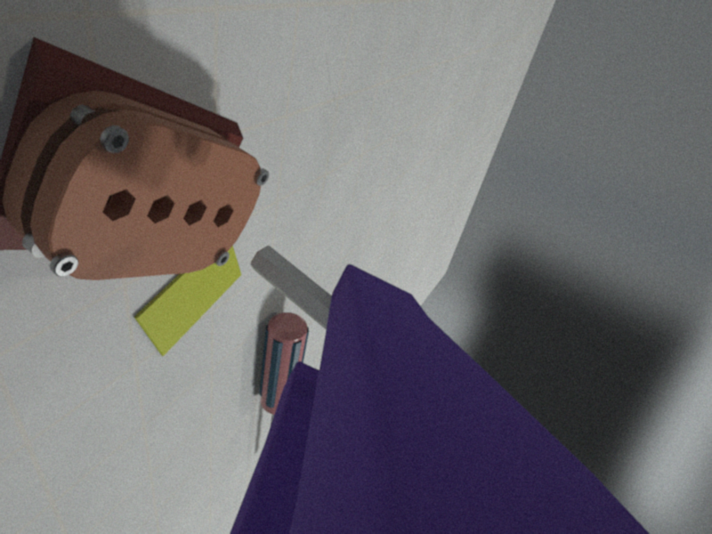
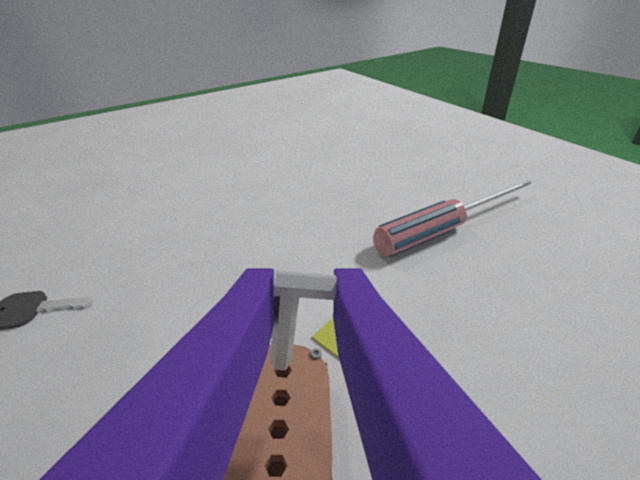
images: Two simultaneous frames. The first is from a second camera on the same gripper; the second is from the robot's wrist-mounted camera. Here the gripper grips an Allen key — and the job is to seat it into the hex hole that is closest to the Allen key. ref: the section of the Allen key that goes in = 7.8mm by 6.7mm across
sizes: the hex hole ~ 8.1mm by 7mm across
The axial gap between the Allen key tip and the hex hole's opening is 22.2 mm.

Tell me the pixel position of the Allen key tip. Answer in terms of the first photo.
(260, 256)
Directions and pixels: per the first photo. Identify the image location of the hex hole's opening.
(195, 212)
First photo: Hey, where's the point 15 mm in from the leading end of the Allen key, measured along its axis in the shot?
(303, 292)
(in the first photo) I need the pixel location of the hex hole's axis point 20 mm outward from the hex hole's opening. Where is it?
(251, 252)
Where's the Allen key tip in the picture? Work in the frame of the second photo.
(280, 362)
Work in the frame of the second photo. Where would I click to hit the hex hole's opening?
(280, 397)
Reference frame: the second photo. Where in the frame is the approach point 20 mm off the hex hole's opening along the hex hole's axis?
(280, 368)
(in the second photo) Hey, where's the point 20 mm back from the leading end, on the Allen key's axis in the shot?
(283, 326)
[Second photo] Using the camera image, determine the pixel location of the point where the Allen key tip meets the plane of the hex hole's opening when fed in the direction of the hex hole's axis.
(281, 394)
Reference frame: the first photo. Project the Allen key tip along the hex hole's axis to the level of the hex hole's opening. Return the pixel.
(198, 213)
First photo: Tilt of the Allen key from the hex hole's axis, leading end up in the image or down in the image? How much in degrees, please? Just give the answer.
4 degrees up
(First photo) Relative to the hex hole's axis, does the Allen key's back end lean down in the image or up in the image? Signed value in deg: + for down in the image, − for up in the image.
4
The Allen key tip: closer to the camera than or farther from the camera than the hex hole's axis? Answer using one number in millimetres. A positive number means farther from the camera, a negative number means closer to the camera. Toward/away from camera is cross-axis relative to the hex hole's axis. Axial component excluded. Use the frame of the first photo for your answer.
1
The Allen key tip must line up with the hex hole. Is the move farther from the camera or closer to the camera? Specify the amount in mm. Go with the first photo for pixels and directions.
1 mm closer
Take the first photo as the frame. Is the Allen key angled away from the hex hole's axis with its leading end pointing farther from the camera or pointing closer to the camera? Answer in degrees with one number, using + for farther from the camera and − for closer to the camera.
-1
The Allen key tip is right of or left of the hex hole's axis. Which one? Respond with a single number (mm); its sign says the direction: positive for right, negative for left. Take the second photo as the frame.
0
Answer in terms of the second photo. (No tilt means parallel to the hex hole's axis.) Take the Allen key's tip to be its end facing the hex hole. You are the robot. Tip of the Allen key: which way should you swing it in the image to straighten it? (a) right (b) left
a
